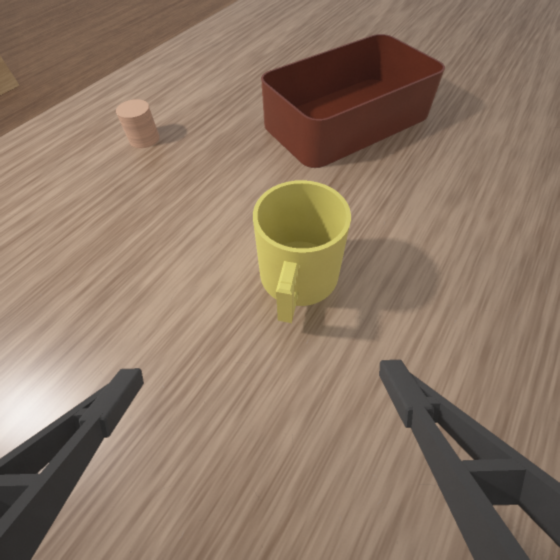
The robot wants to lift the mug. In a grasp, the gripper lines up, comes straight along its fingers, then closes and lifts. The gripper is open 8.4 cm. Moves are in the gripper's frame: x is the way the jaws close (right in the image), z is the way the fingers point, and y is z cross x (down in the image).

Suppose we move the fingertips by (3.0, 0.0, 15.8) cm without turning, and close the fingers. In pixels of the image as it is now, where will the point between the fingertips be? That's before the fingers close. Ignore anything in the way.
(308, 262)

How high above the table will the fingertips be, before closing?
5.8 cm

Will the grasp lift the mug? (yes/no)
yes
